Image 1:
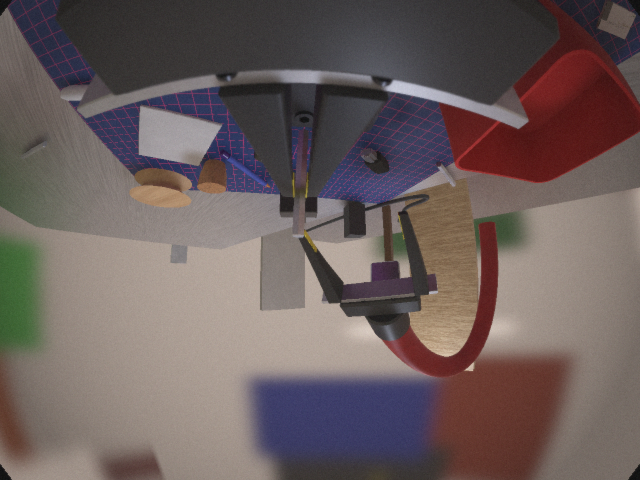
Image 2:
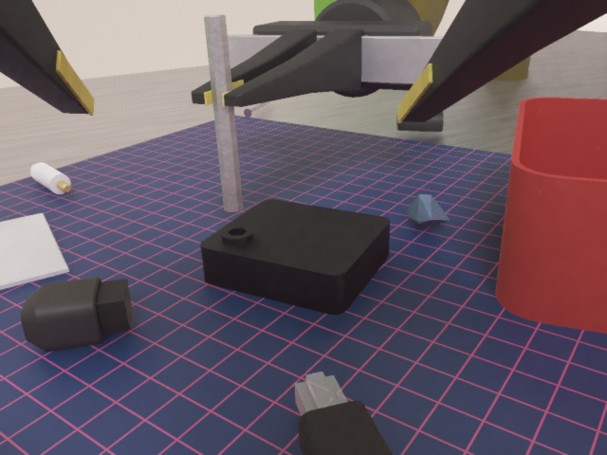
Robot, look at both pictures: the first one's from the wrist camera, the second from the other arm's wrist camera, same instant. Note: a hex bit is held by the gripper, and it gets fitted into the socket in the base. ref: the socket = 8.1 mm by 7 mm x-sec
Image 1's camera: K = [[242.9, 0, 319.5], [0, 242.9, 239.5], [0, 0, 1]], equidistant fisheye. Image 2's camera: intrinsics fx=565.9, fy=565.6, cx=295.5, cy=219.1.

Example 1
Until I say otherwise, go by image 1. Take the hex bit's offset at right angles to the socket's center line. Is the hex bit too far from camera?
Yes
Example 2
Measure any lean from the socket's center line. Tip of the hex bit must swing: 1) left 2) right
1
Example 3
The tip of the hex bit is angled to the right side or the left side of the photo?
It is angled to the right side.
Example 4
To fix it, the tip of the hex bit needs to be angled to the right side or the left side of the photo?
It needs to be angled to the left side.
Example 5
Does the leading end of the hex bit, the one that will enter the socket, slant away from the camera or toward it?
away
